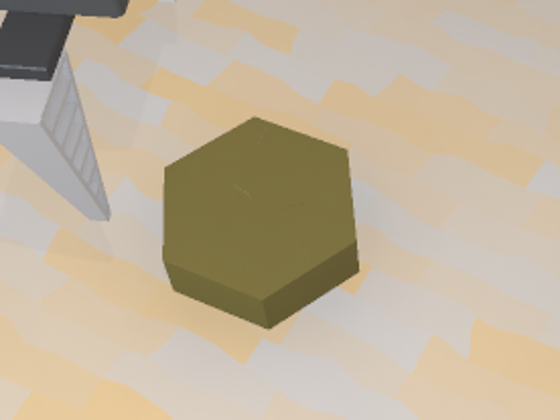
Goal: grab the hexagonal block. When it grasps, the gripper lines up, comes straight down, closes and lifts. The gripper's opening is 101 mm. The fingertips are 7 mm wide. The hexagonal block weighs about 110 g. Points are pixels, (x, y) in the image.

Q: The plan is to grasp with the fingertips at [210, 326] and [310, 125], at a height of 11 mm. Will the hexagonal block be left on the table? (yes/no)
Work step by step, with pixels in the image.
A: Way in: clear.
The fingers overlap it by 13 mm from their tips.
Width at the pads: 75 mm
Once gripped, the pads press on it head-on.
Weight: about 110 g
Center of mass: [261, 219], 1 mm horizontally from the middle of where it's gripped
The pads can hold that.
Answer: no
